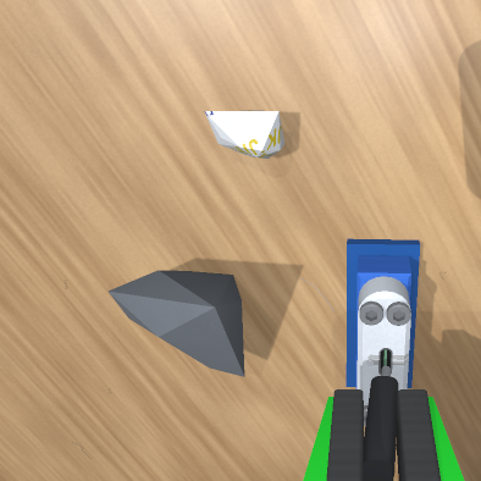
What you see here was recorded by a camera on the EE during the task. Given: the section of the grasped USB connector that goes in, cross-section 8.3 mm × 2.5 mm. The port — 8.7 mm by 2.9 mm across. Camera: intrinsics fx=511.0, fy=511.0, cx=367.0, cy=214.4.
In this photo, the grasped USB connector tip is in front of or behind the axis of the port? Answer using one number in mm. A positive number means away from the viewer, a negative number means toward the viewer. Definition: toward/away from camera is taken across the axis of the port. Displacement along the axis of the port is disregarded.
4.1

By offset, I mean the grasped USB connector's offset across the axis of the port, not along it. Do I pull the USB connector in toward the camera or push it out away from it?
Pull it in toward the camera, 4.1 mm.

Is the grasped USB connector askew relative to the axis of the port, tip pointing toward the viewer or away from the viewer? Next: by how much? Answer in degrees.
Toward, 0.4°

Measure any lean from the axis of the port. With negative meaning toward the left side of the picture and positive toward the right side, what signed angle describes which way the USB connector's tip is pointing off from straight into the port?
+5.2°

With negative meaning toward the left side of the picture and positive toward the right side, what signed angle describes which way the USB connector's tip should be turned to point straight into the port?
-5.2°

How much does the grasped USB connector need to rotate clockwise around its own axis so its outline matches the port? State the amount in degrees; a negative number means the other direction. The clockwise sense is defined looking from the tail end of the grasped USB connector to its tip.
0.9
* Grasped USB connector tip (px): [386, 377]
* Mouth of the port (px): [385, 362]
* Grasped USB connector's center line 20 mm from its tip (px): [381, 432]
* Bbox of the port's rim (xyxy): [380, 349, 391, 375]
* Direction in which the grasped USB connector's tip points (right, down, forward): [0.09, -0.37, 0.93]
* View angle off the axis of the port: 37.1°
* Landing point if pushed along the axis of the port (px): [386, 374]
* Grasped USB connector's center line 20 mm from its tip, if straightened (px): [388, 432]
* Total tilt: 5.2°
